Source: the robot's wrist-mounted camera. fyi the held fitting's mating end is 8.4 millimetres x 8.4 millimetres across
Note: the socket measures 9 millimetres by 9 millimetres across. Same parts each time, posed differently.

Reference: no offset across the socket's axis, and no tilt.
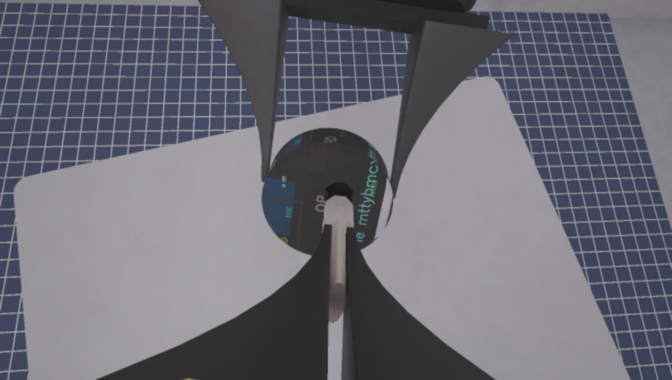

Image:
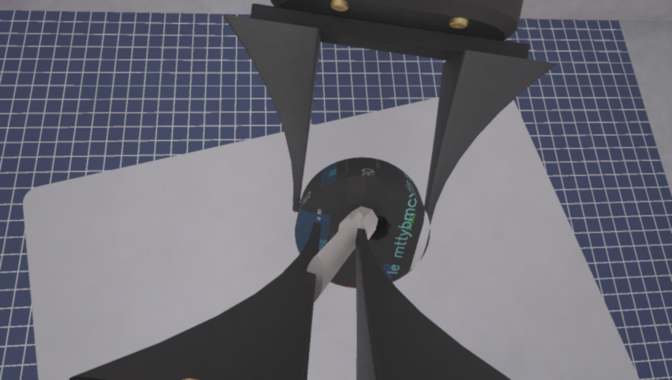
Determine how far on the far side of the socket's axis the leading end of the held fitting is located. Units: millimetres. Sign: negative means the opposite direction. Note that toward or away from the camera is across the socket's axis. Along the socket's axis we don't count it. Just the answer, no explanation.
-4.6
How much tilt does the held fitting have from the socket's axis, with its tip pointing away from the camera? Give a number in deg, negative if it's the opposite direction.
+14.2

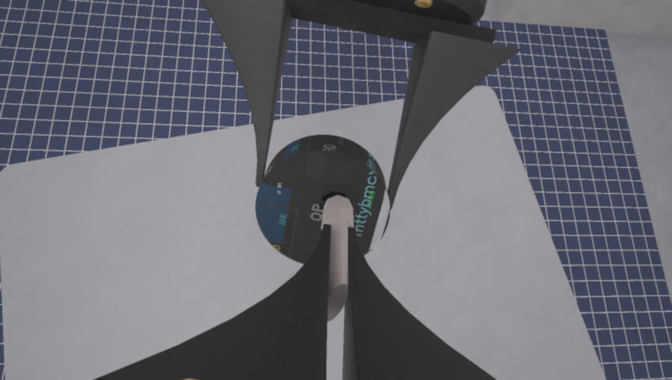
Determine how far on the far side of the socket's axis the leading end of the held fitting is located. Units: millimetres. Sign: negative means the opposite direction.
-1.2
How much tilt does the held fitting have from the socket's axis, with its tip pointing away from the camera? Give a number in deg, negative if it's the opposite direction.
0.0

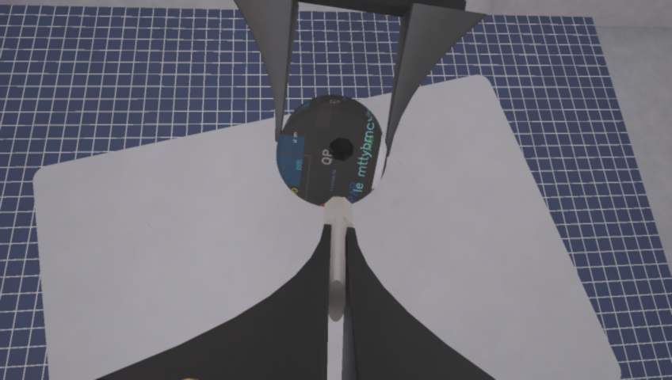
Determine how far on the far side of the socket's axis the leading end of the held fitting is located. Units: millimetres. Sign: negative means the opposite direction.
+5.7
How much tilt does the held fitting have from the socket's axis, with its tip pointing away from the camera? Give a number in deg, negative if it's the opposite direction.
-0.1

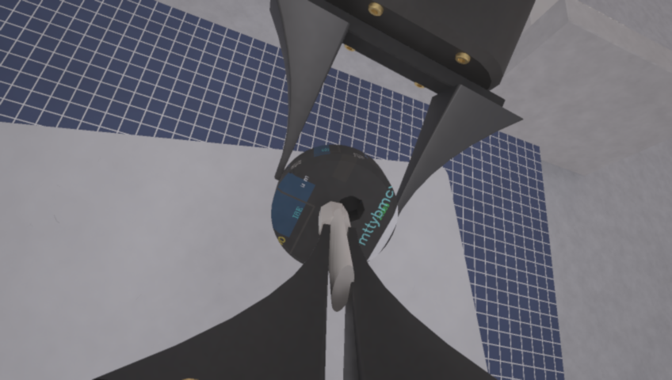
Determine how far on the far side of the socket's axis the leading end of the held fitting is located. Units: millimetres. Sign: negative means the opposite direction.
-4.0
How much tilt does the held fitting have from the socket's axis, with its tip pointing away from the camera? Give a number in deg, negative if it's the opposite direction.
0.0

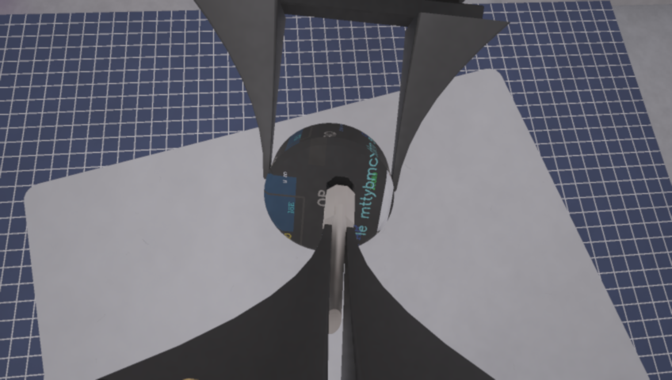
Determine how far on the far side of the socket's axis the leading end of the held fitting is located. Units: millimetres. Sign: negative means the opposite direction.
-3.1
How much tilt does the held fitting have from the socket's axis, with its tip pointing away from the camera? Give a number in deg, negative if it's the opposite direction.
-15.7

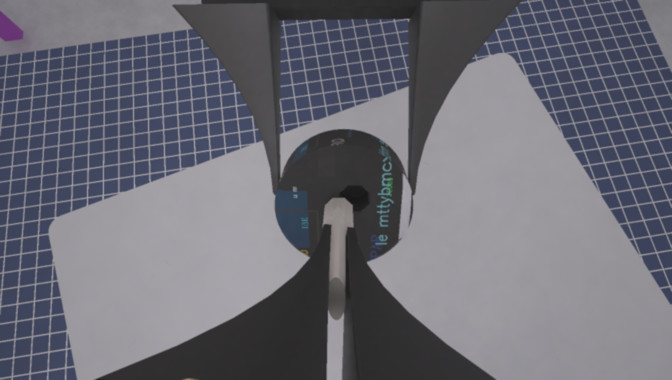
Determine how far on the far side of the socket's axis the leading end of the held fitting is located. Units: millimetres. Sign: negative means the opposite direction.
+2.9
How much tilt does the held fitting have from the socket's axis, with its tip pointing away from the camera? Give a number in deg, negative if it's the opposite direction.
+2.6

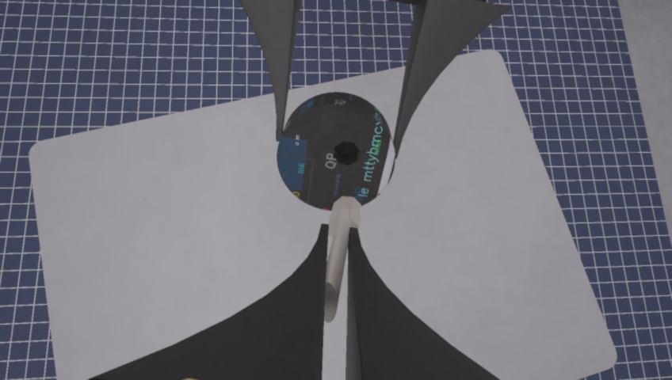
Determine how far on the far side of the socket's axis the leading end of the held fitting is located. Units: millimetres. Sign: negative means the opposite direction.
+5.1
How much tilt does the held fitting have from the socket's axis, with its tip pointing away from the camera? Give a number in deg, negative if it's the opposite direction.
+3.7
